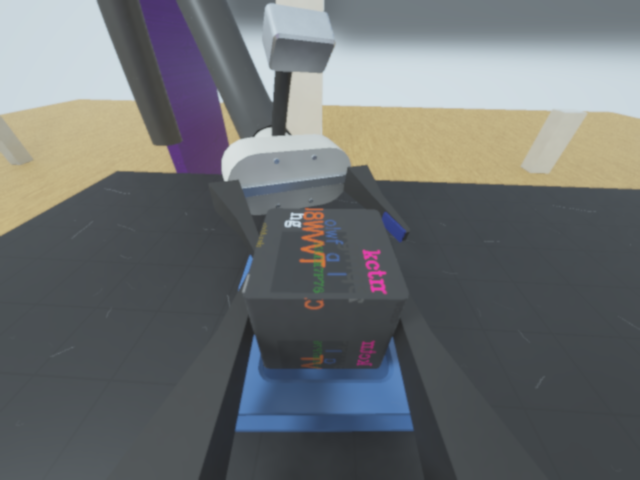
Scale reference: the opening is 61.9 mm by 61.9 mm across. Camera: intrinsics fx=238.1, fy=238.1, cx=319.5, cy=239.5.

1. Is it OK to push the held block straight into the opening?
Yes. It's lined up and straight, so push it straight in.
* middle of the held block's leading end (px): [321, 316]
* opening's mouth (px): [325, 319]
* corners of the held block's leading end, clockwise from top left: [277, 277], [364, 278], [382, 369], [261, 368]
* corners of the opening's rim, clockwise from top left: [277, 278], [370, 278], [392, 378], [260, 378]
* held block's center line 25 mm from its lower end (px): [322, 286]
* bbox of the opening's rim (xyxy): [260, 278, 392, 378]
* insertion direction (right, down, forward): [-0.01, 0.78, 0.63]
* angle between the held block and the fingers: 90.0 degrees
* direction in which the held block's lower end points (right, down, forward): [-0.02, 0.78, 0.63]
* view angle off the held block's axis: 33.4 degrees
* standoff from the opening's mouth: 5 mm
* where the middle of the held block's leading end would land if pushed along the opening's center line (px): [321, 320]
